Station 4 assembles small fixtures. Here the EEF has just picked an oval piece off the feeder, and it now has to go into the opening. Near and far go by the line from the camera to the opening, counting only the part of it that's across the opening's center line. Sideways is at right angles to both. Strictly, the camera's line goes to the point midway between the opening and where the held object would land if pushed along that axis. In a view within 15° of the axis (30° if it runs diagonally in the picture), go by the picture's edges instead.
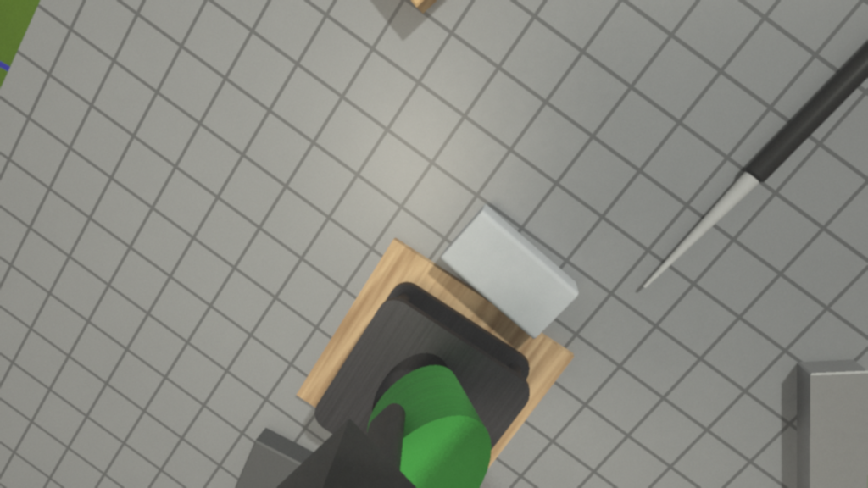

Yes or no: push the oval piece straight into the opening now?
No. Swing the oval piece's rear end 7° left and 18° away from the camera, pivoting on its tip. Roll it 14° counterclockwise, as seen from its rear end. Shift the oval piece 2.0 mm left and 1.7 mm away from the camera. Then slide it straight in.
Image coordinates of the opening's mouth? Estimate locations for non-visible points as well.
(410, 398)
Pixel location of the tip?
(412, 410)
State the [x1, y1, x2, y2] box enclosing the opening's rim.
[372, 353, 450, 441]
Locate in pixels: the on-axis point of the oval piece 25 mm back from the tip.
(416, 433)
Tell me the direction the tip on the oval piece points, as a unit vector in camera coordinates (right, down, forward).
[-0.08, 0.03, 1.00]
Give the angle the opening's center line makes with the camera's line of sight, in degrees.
29
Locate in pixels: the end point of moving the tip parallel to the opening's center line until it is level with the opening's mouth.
(418, 396)
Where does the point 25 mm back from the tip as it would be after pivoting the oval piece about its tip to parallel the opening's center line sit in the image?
(395, 455)
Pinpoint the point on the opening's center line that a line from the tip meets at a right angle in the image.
(404, 412)
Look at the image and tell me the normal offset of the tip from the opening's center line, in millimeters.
2.6
